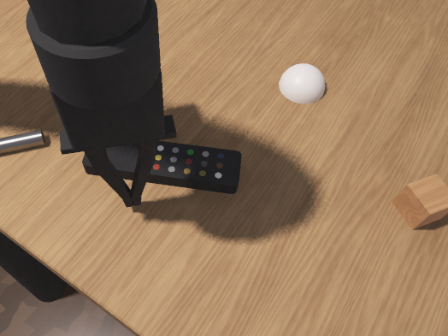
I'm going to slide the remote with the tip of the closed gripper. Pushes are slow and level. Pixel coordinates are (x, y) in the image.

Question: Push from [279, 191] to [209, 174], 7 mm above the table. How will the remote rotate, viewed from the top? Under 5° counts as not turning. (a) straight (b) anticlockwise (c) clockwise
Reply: a
